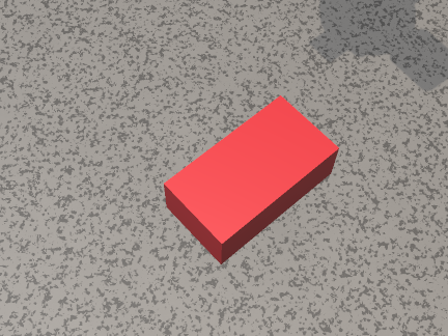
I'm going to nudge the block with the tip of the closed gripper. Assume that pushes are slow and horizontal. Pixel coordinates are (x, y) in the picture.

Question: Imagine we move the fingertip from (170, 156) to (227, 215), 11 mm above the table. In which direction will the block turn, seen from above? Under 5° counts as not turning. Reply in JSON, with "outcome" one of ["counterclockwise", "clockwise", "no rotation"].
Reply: {"outcome": "counterclockwise"}
